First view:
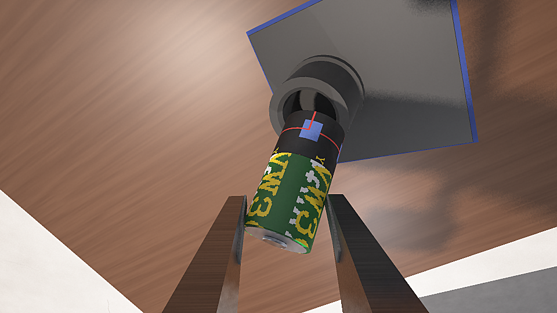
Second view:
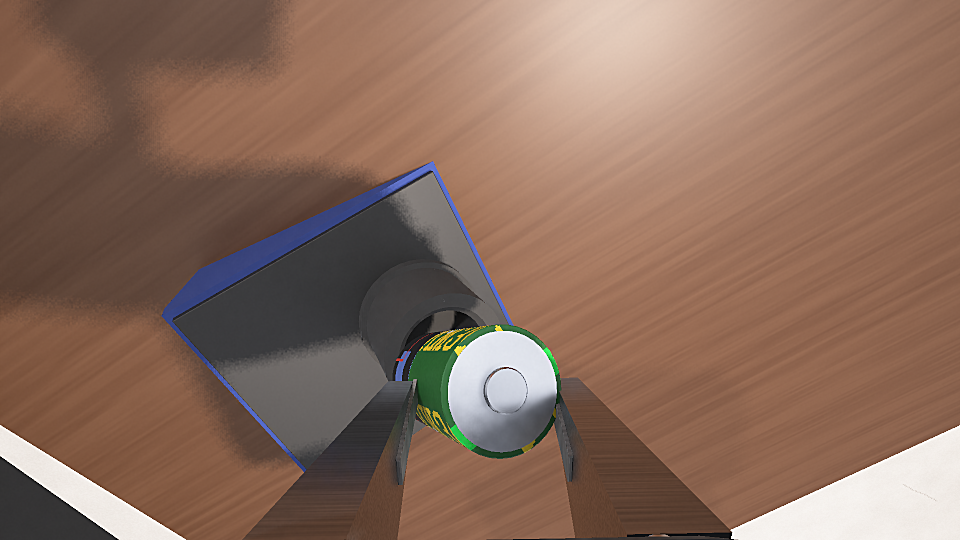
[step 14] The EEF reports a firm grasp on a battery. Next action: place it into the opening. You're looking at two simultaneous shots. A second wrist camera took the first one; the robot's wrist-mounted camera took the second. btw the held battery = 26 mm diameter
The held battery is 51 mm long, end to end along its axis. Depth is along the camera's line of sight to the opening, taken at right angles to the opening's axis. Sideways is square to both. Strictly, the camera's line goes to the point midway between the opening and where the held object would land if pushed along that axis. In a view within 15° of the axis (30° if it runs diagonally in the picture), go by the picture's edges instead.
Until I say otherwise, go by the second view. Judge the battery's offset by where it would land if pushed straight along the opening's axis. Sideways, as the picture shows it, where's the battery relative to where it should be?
Too far left

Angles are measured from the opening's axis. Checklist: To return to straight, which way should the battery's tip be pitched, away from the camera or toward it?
The tip should be pitched 23° toward the camera.
